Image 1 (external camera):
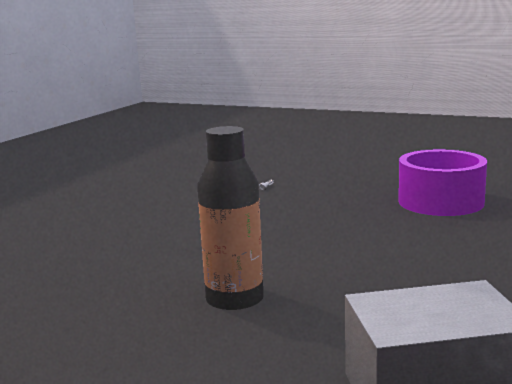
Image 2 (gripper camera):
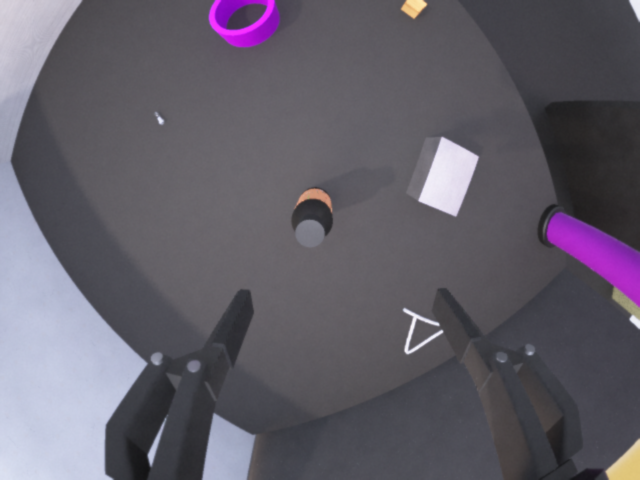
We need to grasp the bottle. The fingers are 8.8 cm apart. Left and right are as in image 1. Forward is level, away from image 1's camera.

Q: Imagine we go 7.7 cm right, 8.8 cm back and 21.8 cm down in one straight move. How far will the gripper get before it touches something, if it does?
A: About 23.8 cm
